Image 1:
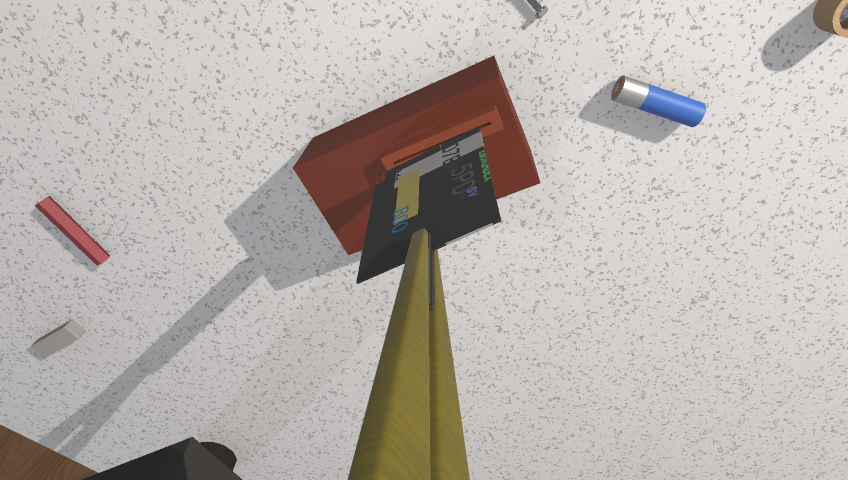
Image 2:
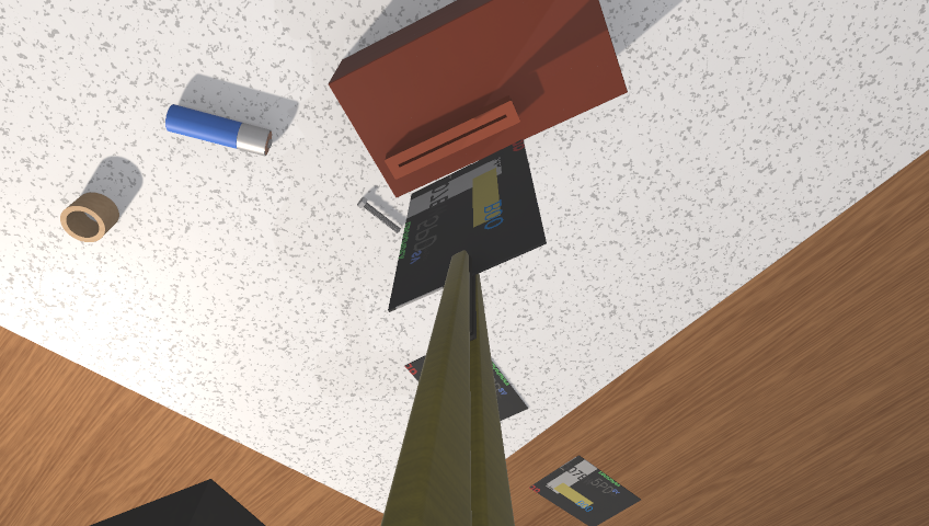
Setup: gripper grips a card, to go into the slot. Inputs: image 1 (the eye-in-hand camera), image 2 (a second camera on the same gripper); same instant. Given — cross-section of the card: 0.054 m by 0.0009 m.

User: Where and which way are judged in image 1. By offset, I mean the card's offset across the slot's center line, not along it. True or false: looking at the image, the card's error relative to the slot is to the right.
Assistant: False

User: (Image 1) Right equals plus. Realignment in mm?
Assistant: 6.1 mm

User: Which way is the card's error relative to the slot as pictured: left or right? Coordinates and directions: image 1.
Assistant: Left

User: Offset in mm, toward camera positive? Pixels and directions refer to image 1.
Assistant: 3.5 mm

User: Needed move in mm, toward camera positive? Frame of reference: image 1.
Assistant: -3.5 mm

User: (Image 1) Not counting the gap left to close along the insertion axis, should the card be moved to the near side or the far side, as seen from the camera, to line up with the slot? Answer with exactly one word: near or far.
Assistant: far

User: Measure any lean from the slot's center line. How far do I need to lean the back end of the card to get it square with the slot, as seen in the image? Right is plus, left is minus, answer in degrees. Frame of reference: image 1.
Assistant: -3°

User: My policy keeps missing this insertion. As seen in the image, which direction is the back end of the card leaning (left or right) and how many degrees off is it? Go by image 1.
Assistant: Right, 3 degrees

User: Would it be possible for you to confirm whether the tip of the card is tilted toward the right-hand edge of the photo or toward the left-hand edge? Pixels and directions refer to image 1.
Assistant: It is tilted toward the left-hand edge.

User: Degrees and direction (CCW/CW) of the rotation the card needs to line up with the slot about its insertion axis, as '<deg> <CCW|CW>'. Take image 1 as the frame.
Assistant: 3 CW

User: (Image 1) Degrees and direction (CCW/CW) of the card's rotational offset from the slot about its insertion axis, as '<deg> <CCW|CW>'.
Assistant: 3 CCW

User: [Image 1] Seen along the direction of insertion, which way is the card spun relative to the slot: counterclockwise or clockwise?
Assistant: It's spun counterclockwise.
